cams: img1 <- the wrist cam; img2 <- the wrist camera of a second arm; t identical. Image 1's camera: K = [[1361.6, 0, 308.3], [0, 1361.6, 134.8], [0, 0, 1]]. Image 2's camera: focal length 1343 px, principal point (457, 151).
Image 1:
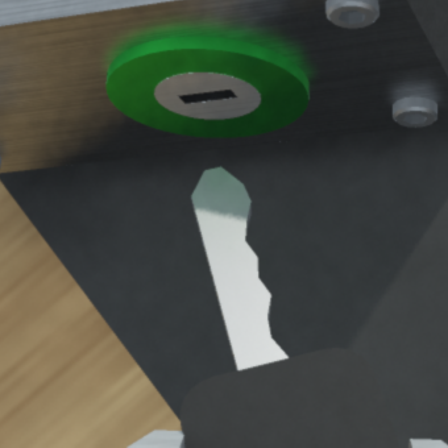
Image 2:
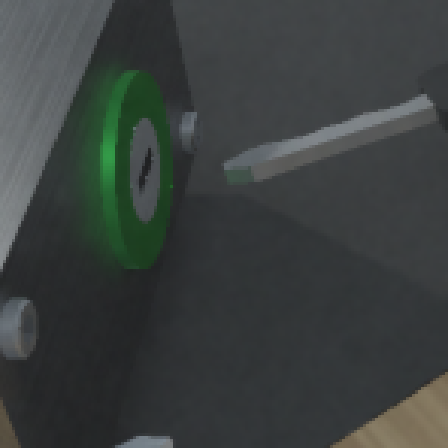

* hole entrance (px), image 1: (207, 96)
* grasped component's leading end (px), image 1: (213, 173)
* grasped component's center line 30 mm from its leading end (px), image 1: (280, 409)
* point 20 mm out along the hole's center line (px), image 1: (196, 262)
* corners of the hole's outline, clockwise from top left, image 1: (177, 95), (230, 88), (238, 97), (185, 103)
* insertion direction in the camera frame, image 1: [0.03, -0.91, 0.41]
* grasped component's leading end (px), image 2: (225, 174)
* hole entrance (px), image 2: (145, 170)
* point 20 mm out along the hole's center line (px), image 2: (316, 168)
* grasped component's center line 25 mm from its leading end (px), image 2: (426, 107)
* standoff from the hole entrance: 9 mm
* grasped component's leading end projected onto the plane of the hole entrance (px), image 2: (149, 174)
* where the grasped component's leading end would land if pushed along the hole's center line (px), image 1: (218, 100)
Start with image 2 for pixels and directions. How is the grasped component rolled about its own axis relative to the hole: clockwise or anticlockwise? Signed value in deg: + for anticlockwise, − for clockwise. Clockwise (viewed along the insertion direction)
-20
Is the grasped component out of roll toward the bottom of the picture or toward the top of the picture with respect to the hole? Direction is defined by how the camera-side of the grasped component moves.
up
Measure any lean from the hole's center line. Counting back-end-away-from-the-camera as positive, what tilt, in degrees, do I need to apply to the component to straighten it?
-11 degrees
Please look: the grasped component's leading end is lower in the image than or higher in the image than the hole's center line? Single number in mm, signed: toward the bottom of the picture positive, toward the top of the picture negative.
1
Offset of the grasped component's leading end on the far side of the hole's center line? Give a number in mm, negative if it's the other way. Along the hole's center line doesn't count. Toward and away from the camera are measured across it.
1
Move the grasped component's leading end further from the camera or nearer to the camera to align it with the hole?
nearer
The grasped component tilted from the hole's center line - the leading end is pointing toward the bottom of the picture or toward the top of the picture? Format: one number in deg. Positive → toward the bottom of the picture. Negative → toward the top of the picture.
18
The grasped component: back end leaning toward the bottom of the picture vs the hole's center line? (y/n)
no
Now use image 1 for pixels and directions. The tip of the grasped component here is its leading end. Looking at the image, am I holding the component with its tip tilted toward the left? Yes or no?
Yes
